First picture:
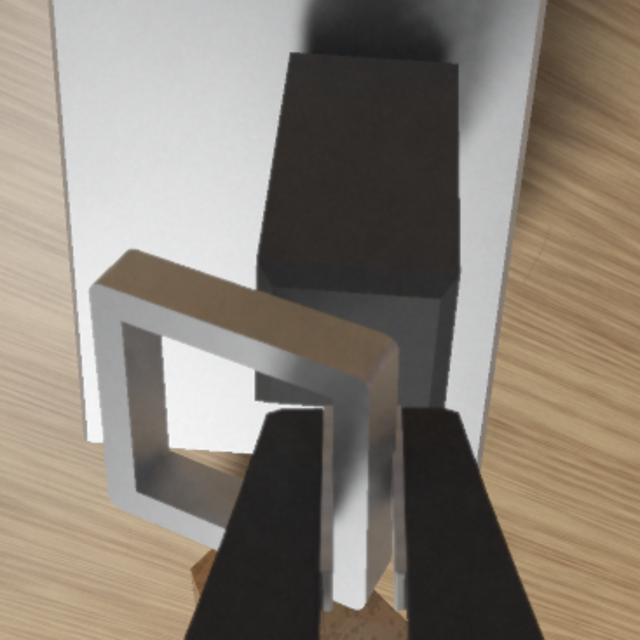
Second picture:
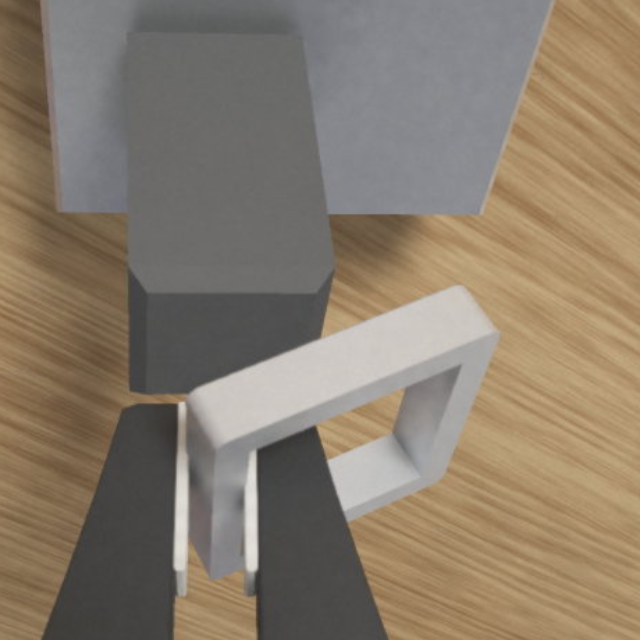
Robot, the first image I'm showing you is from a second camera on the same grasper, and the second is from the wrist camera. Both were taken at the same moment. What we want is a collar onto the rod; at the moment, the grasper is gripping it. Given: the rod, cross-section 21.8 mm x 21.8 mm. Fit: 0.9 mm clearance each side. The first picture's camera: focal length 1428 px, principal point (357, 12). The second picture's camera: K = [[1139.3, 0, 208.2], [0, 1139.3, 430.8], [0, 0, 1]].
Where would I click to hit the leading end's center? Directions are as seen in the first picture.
(260, 405)
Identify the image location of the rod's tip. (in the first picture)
(352, 353)
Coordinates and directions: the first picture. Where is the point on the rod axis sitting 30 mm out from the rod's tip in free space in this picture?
(334, 595)
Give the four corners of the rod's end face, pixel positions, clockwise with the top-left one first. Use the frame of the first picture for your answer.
(272, 287), (440, 299), (427, 415), (270, 403)
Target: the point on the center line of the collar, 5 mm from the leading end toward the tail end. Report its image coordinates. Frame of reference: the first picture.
(235, 437)
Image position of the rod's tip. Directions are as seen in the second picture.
(226, 346)
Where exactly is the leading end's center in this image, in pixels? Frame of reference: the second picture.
(314, 417)
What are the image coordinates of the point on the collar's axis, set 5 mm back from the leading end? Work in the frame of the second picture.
(337, 453)
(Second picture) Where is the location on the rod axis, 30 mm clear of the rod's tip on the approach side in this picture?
(243, 589)
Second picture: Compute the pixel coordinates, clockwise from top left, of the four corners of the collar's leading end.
(183, 391), (466, 278), (413, 437), (184, 535)
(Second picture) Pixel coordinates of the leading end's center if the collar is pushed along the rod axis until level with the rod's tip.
(306, 351)
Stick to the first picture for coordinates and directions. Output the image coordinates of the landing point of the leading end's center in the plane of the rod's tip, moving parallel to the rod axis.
(269, 341)
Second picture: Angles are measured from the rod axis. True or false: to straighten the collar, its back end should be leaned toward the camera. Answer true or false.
true
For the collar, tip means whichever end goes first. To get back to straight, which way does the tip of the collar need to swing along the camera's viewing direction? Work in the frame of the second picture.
Away from the camera
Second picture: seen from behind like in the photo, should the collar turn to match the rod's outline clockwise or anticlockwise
clockwise
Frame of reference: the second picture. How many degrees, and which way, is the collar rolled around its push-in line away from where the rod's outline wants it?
3° counterclockwise.
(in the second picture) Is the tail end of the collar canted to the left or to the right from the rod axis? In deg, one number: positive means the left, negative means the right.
-23
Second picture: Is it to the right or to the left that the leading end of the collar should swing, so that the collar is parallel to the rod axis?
Right
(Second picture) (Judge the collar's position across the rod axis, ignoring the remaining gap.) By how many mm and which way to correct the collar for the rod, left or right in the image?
9 mm left
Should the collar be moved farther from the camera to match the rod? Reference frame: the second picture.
No
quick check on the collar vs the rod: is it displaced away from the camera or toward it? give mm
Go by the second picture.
away from the camera, 2 mm
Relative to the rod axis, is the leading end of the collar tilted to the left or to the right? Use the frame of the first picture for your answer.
Right
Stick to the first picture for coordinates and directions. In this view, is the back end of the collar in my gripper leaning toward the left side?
Yes
